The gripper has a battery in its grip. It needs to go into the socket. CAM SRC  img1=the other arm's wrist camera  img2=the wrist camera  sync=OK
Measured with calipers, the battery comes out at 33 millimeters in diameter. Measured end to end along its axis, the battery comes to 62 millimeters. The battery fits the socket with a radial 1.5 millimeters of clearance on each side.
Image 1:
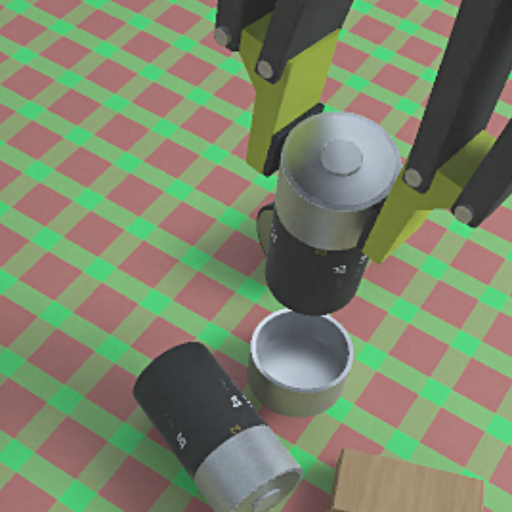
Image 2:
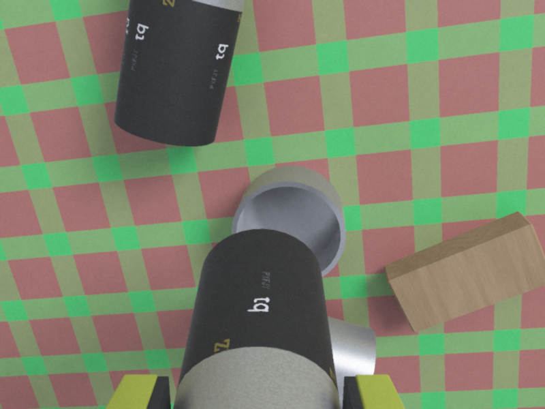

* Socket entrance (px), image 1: (302, 348)
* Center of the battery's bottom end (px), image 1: (312, 273)
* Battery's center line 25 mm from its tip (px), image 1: (322, 233)
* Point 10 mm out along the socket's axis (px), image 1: (306, 333)
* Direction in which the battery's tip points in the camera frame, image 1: [-0.04, 0.34, 0.94]
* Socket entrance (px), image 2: (288, 236)
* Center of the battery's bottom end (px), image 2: (261, 279)
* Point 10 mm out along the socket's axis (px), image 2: (286, 248)
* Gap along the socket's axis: 36.7 mm
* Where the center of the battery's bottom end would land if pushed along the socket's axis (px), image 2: (273, 225)
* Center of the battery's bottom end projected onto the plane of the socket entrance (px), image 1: (298, 335)

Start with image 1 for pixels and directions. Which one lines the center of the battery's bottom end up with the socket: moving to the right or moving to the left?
Right

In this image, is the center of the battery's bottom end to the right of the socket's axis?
No

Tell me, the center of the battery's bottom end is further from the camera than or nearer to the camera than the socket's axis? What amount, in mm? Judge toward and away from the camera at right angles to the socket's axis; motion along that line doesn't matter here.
5.5 mm further

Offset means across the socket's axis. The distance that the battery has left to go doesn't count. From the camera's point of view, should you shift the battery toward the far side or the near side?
The near side

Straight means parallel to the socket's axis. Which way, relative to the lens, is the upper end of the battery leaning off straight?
Toward the lens

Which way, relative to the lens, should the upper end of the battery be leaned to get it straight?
Away from the lens
